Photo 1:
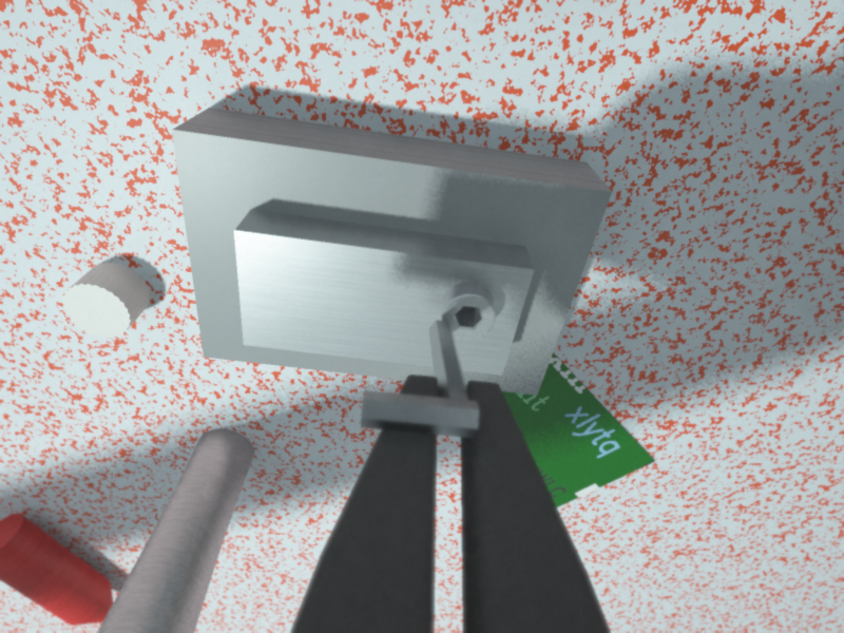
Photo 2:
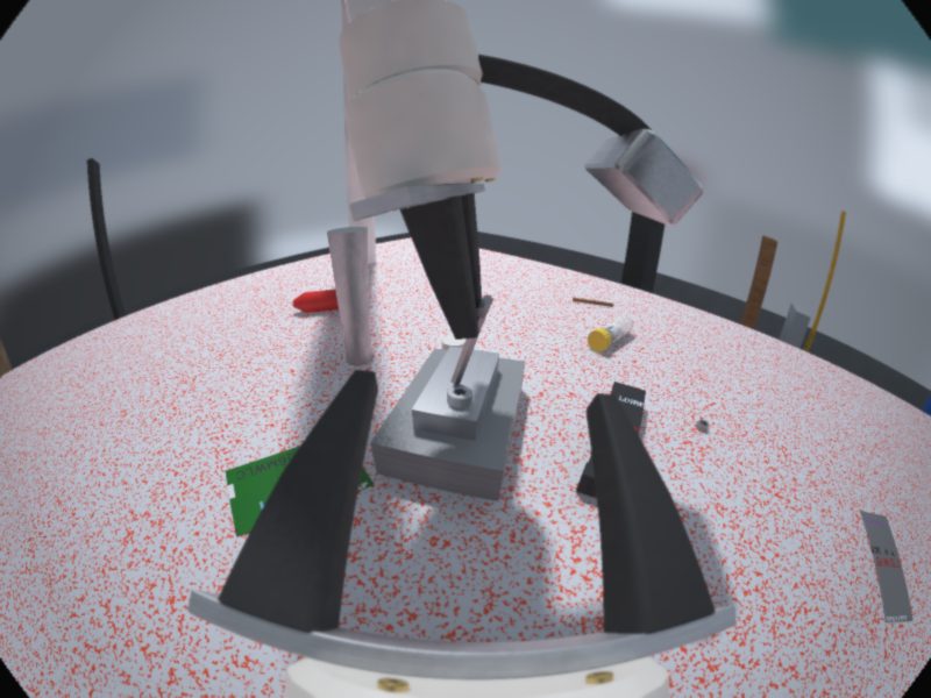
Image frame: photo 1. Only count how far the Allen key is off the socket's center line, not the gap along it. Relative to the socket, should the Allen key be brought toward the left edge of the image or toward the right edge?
It should be brought toward the right edge.

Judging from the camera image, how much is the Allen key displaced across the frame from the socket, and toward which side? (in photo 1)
8 mm toward the left

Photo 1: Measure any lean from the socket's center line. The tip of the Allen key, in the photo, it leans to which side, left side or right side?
left

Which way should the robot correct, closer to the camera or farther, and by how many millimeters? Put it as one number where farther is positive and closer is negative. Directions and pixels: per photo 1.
-2 mm

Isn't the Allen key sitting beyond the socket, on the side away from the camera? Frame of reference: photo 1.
Yes

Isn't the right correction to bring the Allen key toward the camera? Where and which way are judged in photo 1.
Yes

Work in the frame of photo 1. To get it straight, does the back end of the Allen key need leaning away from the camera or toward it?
Away from the camera

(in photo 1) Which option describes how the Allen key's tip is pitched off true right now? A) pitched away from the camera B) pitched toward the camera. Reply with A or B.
A
